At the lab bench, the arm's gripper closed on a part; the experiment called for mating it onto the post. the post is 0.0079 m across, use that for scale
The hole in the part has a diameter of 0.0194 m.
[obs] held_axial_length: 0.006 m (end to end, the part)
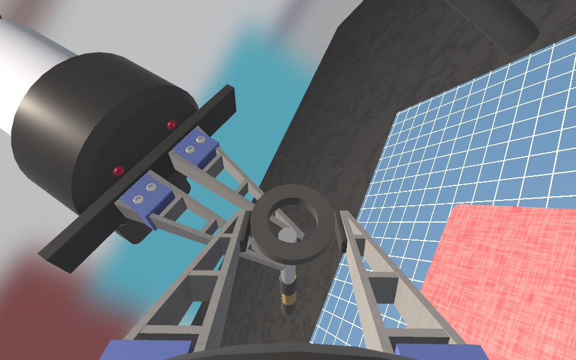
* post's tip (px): [287, 235]
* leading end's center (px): [292, 225]
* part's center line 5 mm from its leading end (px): [292, 219]
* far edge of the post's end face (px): [287, 227]
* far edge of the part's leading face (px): [292, 191]
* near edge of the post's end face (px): [287, 244]
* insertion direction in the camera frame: [0.01, 0.57, 0.82]
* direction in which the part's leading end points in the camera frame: [0.01, 0.57, 0.82]
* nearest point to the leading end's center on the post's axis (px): [287, 224]
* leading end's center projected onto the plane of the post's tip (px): [292, 237]
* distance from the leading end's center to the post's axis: 2.2 mm
